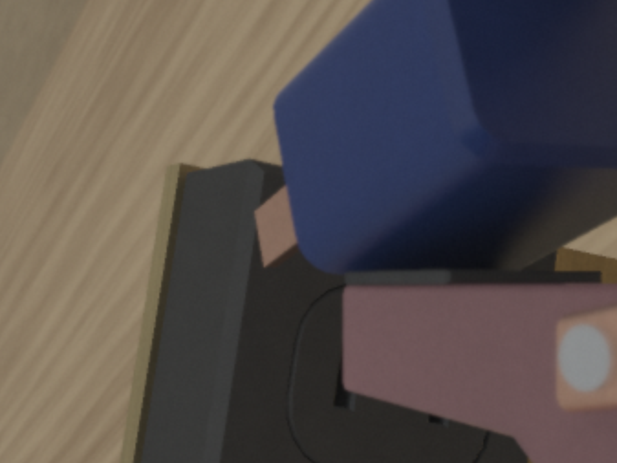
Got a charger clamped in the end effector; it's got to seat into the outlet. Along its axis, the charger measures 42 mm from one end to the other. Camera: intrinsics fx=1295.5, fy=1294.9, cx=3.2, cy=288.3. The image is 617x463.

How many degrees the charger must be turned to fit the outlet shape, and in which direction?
10° clockwise
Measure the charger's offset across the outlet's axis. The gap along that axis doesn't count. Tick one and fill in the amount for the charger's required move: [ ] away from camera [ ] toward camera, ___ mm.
Away from camera, 14.4 mm
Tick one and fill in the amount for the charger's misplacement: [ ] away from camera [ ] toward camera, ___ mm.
Toward camera, 14.4 mm
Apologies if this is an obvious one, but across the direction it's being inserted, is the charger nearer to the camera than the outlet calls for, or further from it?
nearer
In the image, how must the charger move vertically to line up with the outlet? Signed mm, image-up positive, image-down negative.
-16.1 mm
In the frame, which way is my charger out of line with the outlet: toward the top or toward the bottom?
top
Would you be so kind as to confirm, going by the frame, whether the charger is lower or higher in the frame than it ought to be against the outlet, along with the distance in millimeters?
Higher, 16.1 mm
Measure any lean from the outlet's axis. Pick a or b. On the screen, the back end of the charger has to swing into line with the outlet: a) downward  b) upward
a
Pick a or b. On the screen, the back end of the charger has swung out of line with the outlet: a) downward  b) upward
b
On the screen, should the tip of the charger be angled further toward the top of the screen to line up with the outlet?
Yes
